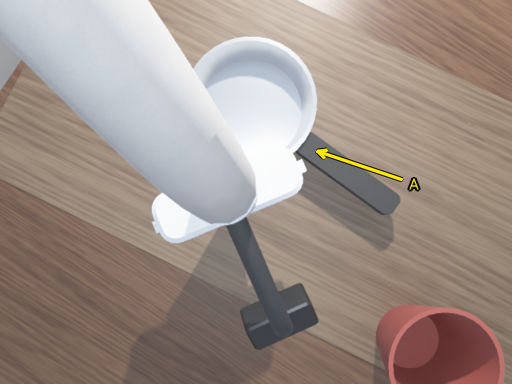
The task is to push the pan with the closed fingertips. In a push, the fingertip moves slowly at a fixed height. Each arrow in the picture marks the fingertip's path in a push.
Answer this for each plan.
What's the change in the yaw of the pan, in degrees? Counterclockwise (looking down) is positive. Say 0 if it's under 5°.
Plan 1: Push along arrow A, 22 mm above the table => -14
